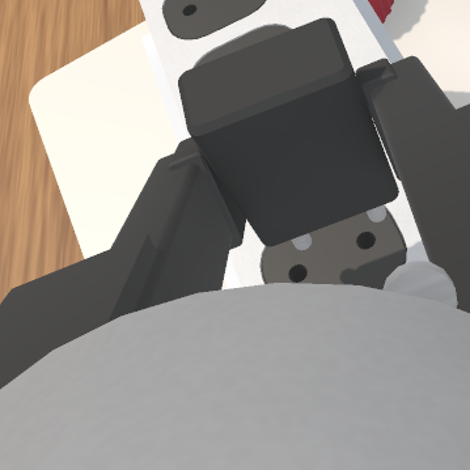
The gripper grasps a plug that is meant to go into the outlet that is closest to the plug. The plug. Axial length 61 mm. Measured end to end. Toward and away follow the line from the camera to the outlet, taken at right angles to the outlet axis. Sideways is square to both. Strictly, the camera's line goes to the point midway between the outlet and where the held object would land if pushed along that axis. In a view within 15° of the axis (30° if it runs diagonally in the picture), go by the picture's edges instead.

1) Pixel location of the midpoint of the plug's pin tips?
(340, 229)
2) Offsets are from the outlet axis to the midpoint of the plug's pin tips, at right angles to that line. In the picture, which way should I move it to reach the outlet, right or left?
left
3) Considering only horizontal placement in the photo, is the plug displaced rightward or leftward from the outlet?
It's displaced rightward.
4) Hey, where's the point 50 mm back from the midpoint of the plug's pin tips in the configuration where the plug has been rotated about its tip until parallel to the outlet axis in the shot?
(277, 106)
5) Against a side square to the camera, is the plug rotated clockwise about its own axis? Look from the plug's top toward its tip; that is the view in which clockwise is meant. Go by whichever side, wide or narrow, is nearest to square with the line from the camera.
Yes
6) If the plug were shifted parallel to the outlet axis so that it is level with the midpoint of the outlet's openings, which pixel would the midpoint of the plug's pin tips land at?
(353, 253)
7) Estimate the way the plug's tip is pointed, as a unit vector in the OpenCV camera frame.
[0.27, 0.58, 0.77]
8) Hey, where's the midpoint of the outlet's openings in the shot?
(331, 256)
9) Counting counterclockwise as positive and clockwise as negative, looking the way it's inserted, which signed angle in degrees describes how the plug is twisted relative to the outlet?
-6.0°
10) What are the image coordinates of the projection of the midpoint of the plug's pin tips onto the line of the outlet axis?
(318, 232)
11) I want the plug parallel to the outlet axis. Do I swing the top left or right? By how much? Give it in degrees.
Left, 0.2°
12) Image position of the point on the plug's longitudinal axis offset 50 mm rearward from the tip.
(278, 106)
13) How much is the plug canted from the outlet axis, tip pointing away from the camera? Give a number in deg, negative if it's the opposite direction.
0.1
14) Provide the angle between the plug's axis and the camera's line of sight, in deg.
32.4°
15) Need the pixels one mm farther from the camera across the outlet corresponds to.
3.4
